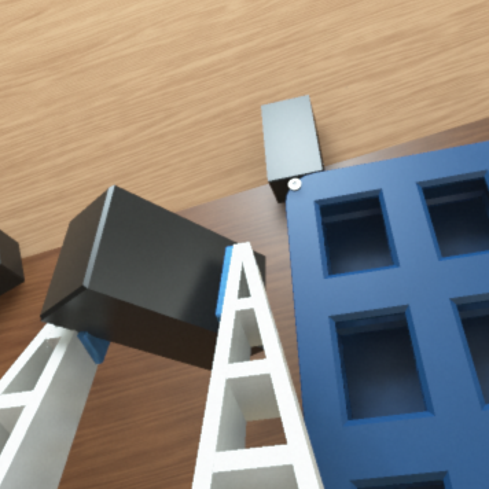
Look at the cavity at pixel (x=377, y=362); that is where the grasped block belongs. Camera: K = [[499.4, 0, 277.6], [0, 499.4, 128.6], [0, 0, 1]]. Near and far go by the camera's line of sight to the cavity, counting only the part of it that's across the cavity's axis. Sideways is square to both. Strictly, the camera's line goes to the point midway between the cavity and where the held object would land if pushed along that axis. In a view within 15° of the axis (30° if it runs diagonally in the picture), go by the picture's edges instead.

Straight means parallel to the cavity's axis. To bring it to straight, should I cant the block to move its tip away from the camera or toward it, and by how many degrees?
Tip away from the camera, 19.4°
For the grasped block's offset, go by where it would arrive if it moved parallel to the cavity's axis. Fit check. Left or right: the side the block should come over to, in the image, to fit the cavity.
Right
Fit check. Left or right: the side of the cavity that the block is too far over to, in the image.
Left
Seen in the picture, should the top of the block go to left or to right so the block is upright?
right
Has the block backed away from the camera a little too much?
Yes
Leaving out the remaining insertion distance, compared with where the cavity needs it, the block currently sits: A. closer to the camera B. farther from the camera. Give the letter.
B
